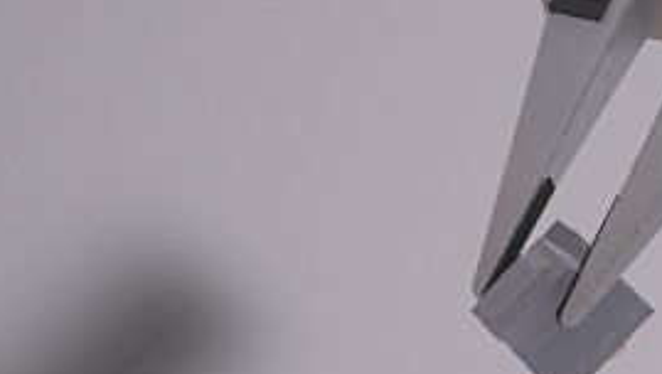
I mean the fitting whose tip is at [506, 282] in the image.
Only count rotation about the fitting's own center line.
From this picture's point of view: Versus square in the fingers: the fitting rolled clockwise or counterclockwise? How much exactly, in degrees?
clockwise, 28°
